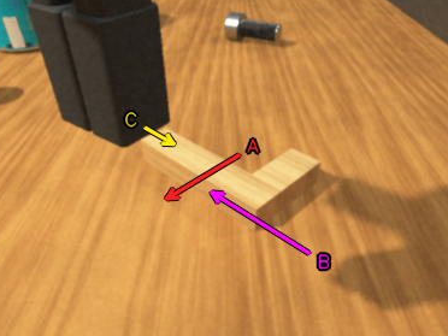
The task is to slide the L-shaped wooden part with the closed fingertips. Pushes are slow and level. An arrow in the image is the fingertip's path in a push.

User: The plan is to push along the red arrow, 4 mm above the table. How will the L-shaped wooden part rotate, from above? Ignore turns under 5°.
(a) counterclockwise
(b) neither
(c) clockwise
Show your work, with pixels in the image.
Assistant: The push goes from (238, 155) to (167, 198).
In the image, it goes mostly left.
The center of mass is at (227, 174).
The push's line passes above the center of mass.
Pushing left, above the center of mass, turns it counterclockwise.
Answer: a
